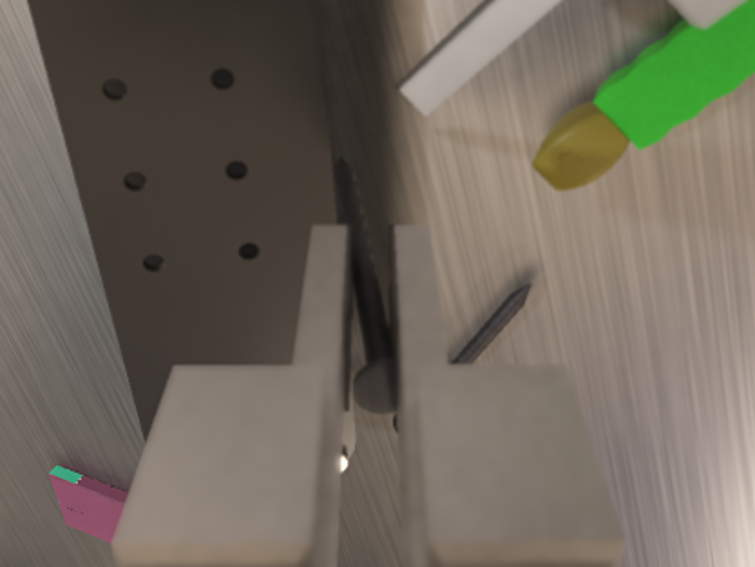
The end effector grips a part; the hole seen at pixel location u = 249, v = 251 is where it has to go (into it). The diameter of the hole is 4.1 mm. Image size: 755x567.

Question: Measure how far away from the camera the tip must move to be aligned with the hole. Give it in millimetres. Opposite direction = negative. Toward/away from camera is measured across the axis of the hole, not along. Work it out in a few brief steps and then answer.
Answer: Tip at [341, 157], hole at [249, 251]
Gap along the axis ≈ 0.2 mm
Pushed straight in, it lands at [341, 157]
Its miss has a component of 85.0 px closer to the camera
Scale that way ≈ 4.43 px/mm
Offset = 85.0 / 4.43 = 19.2 mm
Answer: 19.2

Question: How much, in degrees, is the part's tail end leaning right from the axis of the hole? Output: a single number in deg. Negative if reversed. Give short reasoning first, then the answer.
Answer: Tip at [341, 157]
50 mm back along its center line: [376, 336]
If it were straight, that would be at [378, 336]
The difference has a component of 2.7 px left
At about 7.58 px/mm, that's 2.7 / 7.58 = 0.4 mm
Its tail end leans asin(0.4 / 50) = 0° that way
Answer: 0
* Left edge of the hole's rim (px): [238, 252]
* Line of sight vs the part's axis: 29 degrees
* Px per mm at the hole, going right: 5.2
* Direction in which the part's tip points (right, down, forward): [-0.14, -0.46, 0.88]
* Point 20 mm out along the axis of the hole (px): [248, 317]
